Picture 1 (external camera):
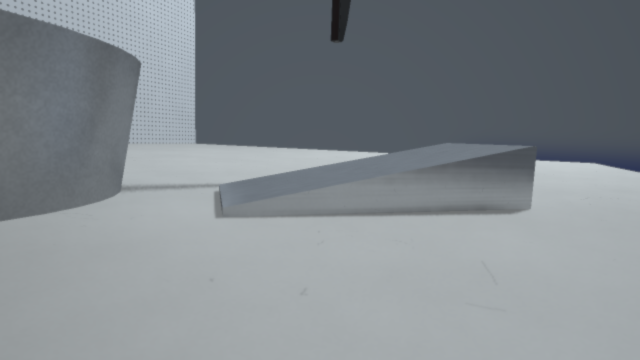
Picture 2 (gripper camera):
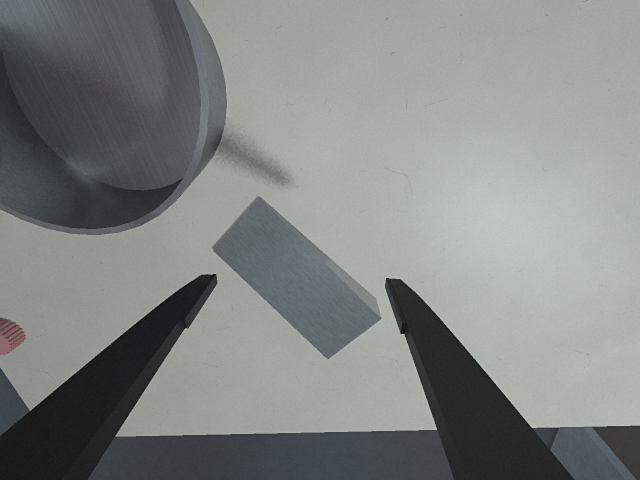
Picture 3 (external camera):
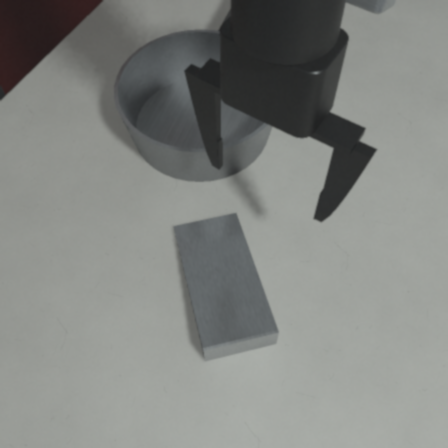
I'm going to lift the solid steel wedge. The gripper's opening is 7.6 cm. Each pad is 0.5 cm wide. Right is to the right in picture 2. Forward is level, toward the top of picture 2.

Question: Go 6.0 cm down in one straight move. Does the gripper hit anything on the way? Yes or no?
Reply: No
